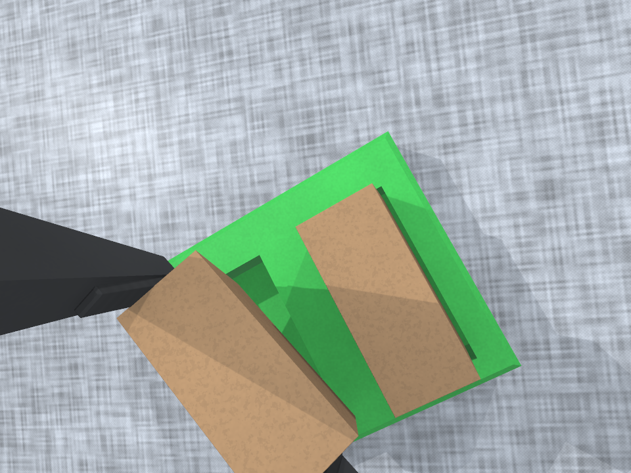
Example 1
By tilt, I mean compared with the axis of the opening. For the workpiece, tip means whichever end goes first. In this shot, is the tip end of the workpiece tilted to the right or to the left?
It's tilted to the left.
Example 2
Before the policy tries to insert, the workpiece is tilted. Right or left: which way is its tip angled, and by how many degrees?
Left, 8 degrees
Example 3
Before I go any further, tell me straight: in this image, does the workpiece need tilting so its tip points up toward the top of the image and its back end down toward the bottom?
Yes
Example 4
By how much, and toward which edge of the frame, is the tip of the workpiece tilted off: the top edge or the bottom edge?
16° toward the bottom edge
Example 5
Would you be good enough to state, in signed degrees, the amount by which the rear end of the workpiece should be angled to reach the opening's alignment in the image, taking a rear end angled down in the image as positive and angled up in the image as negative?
+16°
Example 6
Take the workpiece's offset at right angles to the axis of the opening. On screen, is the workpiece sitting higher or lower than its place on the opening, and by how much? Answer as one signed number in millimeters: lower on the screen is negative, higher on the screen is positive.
-4 mm
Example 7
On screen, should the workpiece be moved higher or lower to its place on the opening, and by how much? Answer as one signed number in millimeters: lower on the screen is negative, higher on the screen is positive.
+4 mm
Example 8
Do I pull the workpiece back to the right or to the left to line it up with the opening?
left
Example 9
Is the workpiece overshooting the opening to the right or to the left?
right
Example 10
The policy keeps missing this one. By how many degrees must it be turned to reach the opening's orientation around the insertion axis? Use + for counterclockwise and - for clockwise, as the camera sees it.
-17°
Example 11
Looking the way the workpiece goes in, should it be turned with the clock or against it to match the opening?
With it
